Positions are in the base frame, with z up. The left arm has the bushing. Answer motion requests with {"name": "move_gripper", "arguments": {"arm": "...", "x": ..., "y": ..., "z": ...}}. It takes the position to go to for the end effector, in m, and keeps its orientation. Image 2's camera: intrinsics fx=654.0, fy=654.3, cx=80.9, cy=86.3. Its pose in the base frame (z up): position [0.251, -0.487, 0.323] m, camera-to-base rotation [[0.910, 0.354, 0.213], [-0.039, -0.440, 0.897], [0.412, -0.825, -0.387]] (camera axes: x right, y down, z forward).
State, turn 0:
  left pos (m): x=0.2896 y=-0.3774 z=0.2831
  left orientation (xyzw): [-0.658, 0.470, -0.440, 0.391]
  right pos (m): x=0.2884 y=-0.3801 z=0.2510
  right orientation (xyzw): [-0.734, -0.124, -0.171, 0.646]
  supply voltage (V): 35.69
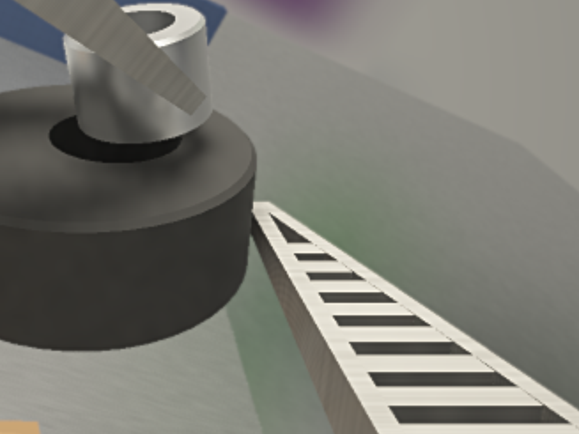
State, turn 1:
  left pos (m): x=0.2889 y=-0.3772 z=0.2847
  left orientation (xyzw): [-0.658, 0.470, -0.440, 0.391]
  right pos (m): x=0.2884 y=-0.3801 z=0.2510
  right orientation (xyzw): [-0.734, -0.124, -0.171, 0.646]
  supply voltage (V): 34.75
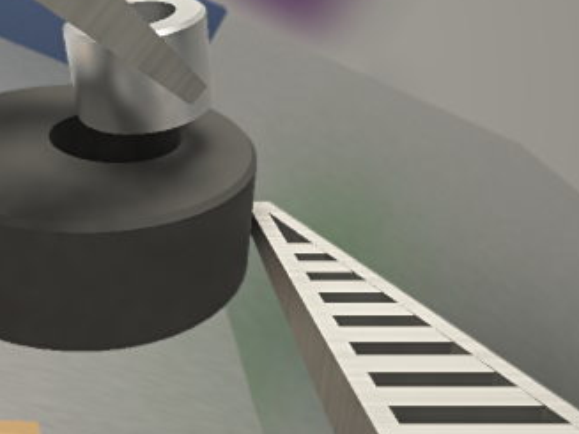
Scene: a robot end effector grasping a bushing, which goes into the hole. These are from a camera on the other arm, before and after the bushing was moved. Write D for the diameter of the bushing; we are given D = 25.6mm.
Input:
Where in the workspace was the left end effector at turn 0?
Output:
x=0.2896 y=-0.3774 z=0.2831
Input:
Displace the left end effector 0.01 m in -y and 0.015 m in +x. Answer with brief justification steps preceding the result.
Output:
Now at x=0.2889 y=-0.3772 z=0.2847
Move by x=0.0150 y=-0.0100 z=0.0000
x: 0.2889 + 0.0150 = 0.3039
y: -0.3772 - 0.0100 = -0.3872
z: 0.2847 + 0.0000 = 0.2847
=> {"name": "move_gripper", "arguments": {"arm": "left", "x": 0.3039, "y": -0.3872, "z": 0.2847}}
